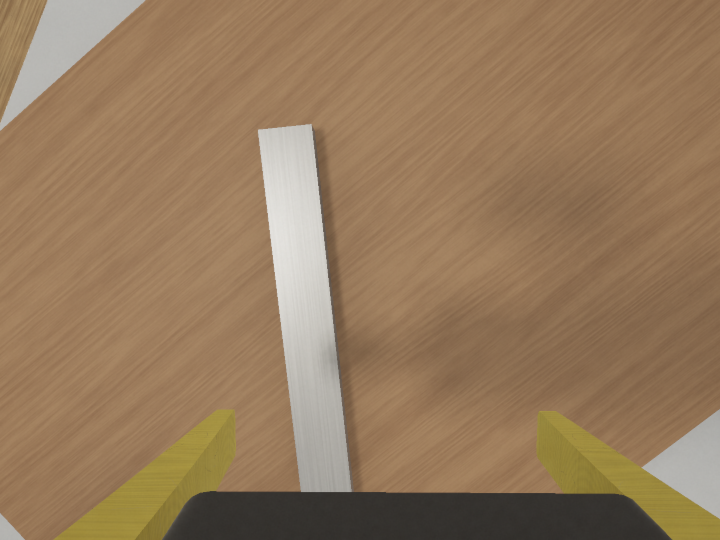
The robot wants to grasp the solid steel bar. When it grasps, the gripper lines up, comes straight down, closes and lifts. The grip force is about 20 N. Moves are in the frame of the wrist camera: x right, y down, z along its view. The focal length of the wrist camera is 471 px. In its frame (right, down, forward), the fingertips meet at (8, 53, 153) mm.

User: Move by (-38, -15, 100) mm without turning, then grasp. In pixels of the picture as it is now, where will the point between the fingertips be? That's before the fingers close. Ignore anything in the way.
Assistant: (305, 340)

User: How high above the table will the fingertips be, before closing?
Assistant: 5 mm

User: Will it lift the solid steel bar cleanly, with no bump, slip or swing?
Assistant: Yes.

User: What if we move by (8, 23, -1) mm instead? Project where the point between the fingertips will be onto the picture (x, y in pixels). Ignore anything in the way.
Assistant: (412, 506)

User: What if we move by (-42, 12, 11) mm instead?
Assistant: (263, 454)
